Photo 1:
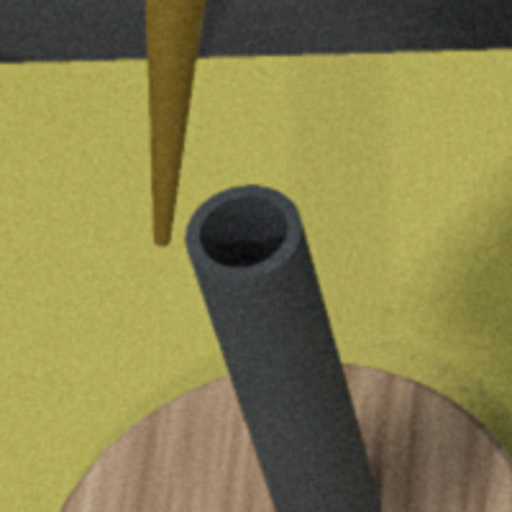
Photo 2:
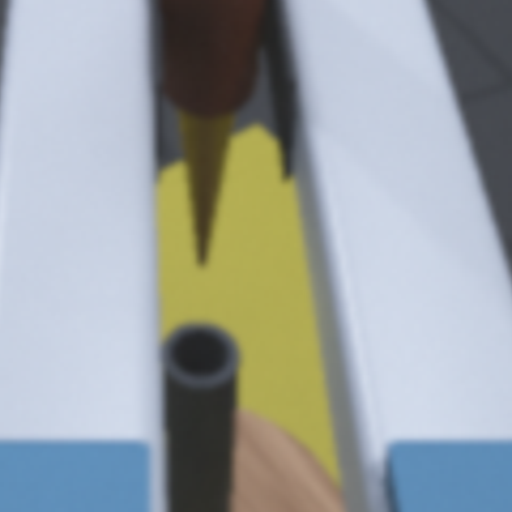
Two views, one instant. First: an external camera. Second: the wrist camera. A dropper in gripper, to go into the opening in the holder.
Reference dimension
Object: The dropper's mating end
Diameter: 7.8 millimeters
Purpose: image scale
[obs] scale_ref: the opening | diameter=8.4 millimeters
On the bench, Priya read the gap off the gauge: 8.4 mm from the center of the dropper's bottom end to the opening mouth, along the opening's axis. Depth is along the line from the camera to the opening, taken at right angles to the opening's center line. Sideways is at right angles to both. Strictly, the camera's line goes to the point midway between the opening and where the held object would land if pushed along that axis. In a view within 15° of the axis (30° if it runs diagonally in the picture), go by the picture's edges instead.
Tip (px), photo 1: [161, 241]
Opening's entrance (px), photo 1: [243, 231]
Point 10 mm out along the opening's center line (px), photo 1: [224, 169]
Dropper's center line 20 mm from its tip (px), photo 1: [171, 67]
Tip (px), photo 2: [202, 262]
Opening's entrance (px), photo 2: [200, 353]
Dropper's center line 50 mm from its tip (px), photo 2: [208, 75]
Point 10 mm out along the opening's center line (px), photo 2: [201, 302]
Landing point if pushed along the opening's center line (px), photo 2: [200, 304]
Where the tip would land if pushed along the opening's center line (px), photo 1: [179, 293]

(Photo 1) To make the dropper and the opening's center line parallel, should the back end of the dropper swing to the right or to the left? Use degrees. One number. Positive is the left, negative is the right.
+16

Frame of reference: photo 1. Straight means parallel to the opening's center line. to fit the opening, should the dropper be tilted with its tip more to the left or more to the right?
right

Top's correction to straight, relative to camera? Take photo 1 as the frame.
10° toward the camera.

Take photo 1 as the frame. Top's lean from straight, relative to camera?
10° away from the camera.

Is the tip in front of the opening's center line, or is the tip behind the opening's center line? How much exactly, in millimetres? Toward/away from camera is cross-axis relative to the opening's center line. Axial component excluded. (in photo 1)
In front, 4.6 mm

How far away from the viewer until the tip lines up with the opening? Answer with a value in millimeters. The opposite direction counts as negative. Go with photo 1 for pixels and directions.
+4.6

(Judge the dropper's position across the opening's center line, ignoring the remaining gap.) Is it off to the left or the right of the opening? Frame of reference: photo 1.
left

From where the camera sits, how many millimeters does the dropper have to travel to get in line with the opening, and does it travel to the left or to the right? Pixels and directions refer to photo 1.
7.4 mm, to the right
